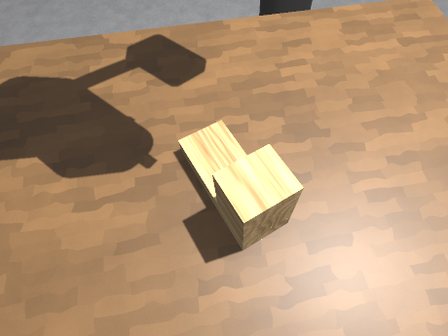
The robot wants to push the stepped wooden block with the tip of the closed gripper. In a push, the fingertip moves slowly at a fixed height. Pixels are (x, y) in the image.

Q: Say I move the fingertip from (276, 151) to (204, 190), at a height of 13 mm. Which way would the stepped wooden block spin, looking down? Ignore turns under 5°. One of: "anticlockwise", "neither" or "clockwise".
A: anticlockwise
